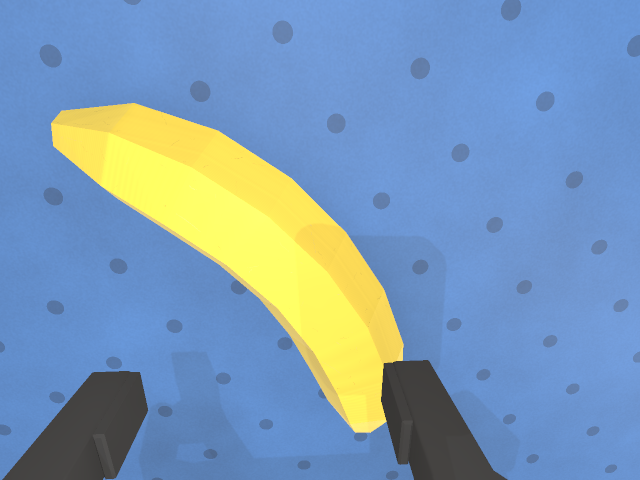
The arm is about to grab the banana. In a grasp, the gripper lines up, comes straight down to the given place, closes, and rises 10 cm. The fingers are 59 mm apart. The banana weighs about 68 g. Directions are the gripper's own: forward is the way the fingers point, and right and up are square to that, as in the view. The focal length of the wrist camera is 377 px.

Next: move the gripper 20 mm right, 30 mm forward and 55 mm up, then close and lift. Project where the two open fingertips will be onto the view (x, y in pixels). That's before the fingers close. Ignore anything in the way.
(227, 145) and (442, 144)

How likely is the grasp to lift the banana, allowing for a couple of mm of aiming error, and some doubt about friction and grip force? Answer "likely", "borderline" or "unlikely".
unlikely

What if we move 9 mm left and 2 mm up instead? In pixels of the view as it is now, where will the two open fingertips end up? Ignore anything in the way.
(105, 386) and (345, 377)
